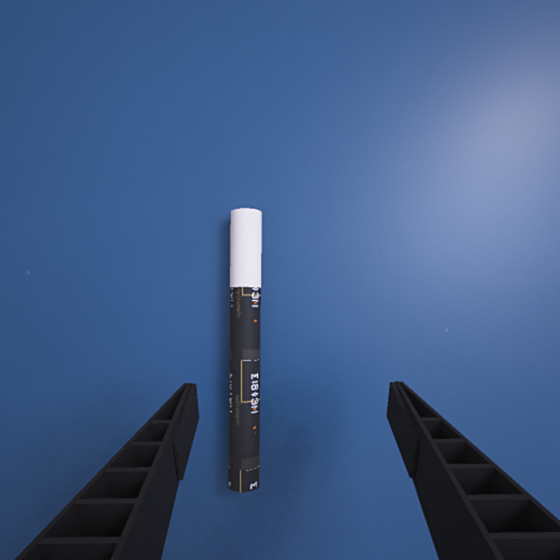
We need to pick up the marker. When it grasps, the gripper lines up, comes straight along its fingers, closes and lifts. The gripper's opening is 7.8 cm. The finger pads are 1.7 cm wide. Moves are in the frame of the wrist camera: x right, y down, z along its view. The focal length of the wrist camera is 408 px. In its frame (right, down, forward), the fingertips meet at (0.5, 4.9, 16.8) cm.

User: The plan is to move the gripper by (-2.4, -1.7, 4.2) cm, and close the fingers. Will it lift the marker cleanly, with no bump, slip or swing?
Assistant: Yes

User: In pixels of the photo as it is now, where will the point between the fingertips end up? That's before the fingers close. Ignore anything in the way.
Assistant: (243, 341)
